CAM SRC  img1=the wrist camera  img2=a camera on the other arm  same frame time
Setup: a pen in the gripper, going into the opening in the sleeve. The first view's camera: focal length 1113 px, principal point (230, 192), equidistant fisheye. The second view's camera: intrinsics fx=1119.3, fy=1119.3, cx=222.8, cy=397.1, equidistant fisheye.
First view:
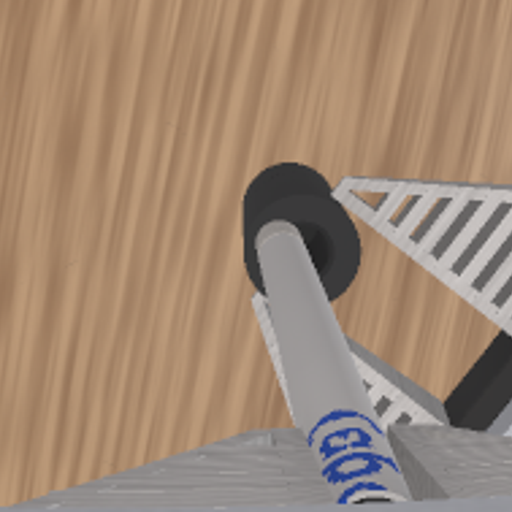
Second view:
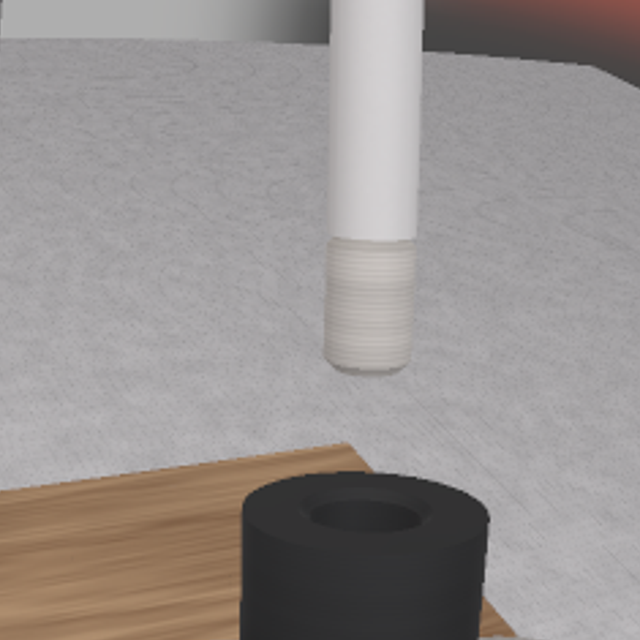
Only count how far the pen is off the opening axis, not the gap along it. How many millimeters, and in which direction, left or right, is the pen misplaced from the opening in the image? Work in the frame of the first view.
5.0 mm, left
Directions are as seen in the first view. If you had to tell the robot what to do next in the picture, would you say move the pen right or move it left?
I'd say move it right.
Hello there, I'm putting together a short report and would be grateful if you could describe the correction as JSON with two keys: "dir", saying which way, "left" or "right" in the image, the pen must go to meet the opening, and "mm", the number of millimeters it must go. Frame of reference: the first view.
{"dir": "right", "mm": 5.0}
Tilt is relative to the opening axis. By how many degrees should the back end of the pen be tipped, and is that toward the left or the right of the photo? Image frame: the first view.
2°, toward the left.
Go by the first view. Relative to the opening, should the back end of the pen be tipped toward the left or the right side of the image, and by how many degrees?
Toward the left side, 2 degrees
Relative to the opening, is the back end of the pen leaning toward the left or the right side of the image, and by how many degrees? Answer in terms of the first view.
Toward the right side, 2 degrees
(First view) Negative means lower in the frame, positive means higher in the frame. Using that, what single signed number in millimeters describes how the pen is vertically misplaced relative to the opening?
+4.2 mm
